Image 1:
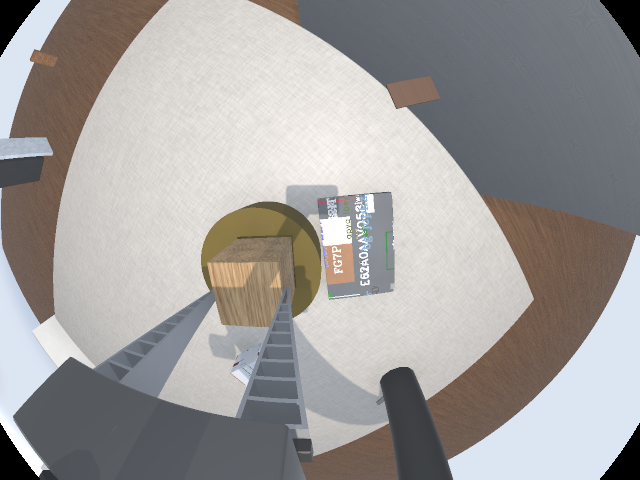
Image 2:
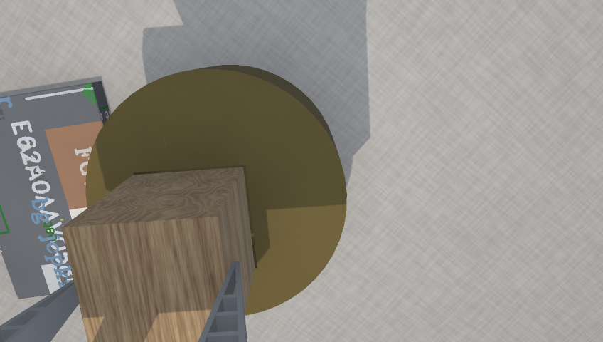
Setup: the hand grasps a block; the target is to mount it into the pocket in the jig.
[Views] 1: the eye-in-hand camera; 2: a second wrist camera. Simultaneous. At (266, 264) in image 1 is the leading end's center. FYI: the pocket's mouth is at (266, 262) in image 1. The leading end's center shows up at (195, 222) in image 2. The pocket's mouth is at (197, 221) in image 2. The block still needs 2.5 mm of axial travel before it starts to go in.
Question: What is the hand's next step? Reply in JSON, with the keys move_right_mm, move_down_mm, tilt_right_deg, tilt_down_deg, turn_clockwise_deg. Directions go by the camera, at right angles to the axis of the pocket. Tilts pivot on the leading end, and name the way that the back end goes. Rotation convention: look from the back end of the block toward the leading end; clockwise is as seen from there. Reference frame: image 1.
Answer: {"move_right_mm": 0.0, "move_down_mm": -0.5, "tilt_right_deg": 0, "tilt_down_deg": 0, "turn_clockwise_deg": 0}
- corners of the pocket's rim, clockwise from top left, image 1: (237, 236), (292, 234), (296, 287), (244, 287)
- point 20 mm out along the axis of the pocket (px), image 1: (262, 270)
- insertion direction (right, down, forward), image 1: [0.00, -0.26, 0.96]
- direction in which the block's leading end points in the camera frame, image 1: [0.00, -0.26, 0.96]
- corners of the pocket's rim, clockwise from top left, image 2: (132, 172), (245, 164), (257, 268), (151, 275)
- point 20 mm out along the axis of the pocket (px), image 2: (187, 237)
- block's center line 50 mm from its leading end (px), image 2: (167, 267)
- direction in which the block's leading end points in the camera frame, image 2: [0.00, -0.26, 0.96]
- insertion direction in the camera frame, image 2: [0.01, -0.26, 0.96]
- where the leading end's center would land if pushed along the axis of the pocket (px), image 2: (196, 220)
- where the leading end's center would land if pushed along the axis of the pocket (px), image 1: (266, 263)
